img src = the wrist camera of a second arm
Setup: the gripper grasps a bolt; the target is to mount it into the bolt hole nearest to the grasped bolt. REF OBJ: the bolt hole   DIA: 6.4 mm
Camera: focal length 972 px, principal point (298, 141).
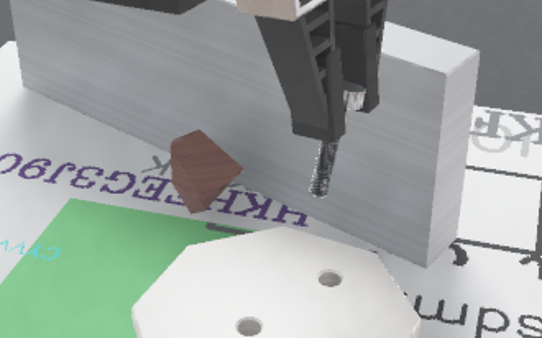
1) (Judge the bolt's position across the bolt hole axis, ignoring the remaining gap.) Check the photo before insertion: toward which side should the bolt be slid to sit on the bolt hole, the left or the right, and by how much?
The right, 4 mm
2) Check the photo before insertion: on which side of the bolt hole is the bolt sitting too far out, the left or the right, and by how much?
The left, 4 mm
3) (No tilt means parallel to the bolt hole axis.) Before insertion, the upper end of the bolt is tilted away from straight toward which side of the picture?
Right
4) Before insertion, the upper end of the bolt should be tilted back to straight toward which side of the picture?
Left
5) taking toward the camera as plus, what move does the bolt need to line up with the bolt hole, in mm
-2 mm
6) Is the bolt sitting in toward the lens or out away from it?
in
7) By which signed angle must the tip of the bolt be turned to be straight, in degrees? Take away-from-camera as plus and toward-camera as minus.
+14.3°
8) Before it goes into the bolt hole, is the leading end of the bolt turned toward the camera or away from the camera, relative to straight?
toward
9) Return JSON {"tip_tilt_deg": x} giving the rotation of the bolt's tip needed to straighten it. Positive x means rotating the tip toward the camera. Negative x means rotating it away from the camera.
{"tip_tilt_deg": -14.3}
